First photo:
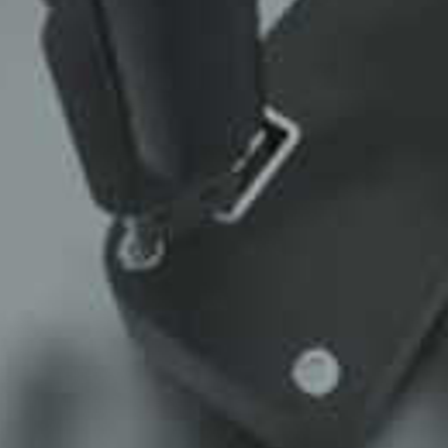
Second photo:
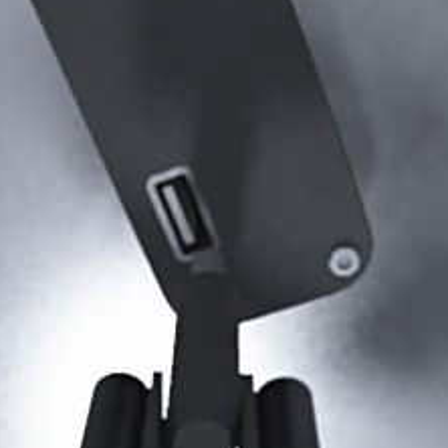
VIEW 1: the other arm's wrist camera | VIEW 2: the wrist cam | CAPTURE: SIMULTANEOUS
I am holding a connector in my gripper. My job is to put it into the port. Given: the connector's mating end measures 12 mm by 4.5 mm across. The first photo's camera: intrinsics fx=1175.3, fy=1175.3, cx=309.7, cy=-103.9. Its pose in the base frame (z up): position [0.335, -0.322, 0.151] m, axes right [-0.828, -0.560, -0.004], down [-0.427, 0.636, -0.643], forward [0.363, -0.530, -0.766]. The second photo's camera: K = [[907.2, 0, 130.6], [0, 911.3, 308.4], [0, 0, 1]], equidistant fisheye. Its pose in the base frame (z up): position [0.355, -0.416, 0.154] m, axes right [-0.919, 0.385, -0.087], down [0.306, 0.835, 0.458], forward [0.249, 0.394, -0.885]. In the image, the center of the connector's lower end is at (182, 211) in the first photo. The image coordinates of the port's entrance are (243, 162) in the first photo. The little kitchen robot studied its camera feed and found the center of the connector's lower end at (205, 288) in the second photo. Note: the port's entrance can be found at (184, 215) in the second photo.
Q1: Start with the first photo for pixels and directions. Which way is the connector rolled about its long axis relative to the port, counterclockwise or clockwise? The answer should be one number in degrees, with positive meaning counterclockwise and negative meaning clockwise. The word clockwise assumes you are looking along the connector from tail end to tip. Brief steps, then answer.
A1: Across its tip, its midline runs from (131, 237) to (230, 185)
Matched to the port, that would run from (147, 255) to (215, 169)
So it's rolled about 26° clockwise
=> -26
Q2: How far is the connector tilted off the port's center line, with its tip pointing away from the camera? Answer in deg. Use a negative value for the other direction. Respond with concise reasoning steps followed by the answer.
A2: If it were straight, the connector would be seen about 26° from end-on
It's seen about 26° from end-on
Its tail end leans 26 - 26 = 0°
=> 0
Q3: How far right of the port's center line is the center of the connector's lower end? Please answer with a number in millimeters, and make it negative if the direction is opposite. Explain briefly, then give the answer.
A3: Tip at (182, 211), port at (243, 162)
Gap along the axis ≈ 4.9 mm
Pushed straight in, it lands at (185, 230)
Its miss has a component of 66.8 px left
Scale that way ≈ 8.81 px/mm
Offset = 66.8 / 8.81 = 7.6 mm
=> -7.6
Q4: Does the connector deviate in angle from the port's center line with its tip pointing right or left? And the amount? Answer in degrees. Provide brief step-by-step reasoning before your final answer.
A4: Tip at (182, 211)
10 mm back along its center line: (173, 168)
If it were straight, that would be at (173, 168)
The difference has a component of 0.0 px left
At about 9.88 px/mm, that's 0.0 / 9.88 = 0.0 mm
Its tail end leans asin(0.0 / 10) = 0° that way
=> 0°
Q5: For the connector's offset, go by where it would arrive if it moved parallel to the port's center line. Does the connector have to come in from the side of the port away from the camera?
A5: No
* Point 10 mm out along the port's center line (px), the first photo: (238, 119)
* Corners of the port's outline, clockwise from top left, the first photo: (257, 111), (292, 132), (228, 216), (192, 192)
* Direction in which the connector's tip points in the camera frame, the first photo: [0.00, 0.64, 0.77]
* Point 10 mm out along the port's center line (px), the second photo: (181, 241)
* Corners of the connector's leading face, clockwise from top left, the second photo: (194, 250), (224, 253), (216, 325), (187, 322)
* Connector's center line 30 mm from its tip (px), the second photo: (202, 397)
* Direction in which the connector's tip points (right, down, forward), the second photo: [0.09, -0.46, 0.88]
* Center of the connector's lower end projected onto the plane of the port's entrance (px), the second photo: (206, 274)
